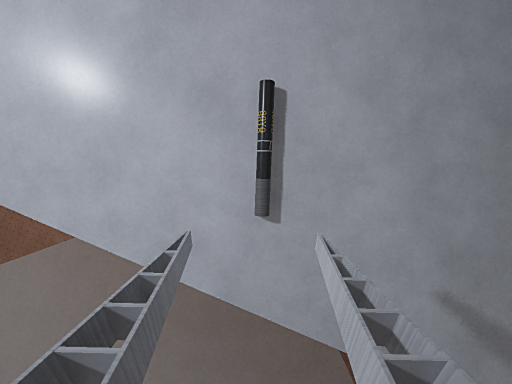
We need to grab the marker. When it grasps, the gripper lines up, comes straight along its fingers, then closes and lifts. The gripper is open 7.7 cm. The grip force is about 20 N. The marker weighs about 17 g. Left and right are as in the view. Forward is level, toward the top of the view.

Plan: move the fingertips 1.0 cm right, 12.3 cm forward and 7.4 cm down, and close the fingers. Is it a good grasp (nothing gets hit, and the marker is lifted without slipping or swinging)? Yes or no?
No
